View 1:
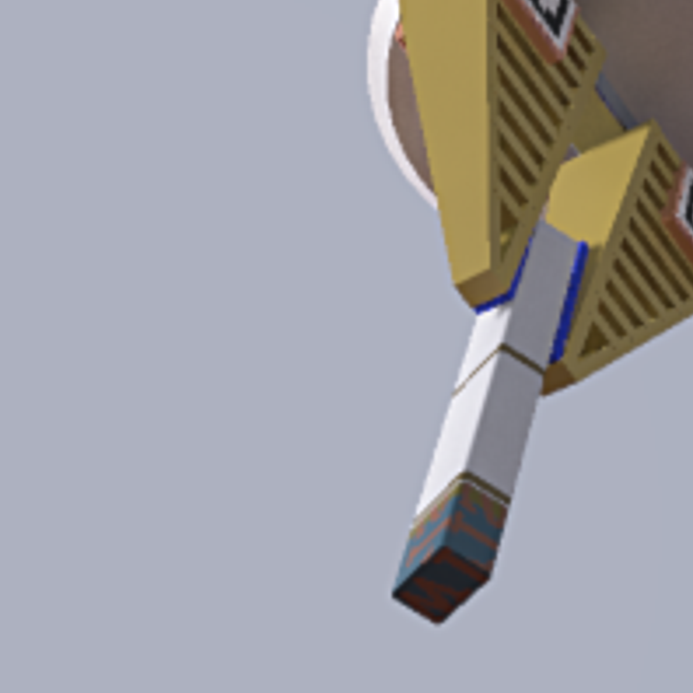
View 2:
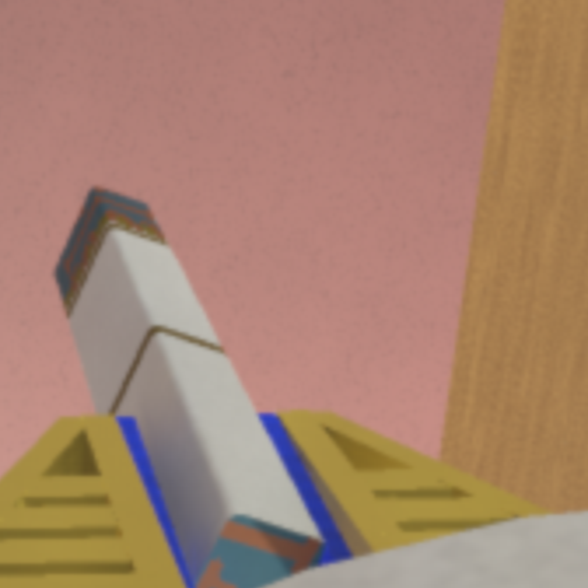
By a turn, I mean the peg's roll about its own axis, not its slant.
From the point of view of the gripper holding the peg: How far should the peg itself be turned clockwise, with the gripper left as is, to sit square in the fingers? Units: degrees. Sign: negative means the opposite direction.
-21.3
